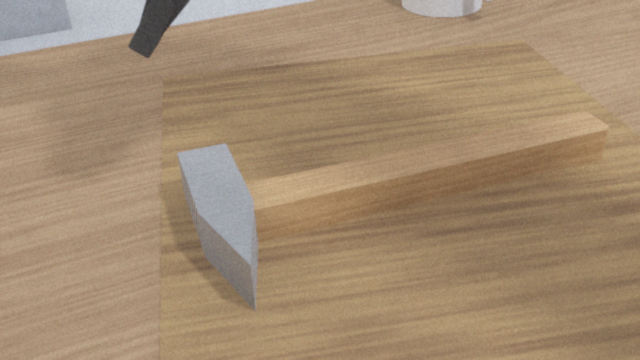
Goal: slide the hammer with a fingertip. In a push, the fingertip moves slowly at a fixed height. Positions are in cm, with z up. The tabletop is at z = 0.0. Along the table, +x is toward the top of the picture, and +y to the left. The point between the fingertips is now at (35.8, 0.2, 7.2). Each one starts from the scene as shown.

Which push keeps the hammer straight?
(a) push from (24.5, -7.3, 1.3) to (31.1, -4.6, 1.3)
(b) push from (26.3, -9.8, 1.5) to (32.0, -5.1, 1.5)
(a)

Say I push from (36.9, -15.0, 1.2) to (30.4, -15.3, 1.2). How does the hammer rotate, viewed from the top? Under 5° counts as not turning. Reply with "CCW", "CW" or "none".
CW

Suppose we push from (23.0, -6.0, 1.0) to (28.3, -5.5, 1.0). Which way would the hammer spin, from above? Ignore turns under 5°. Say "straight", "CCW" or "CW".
straight
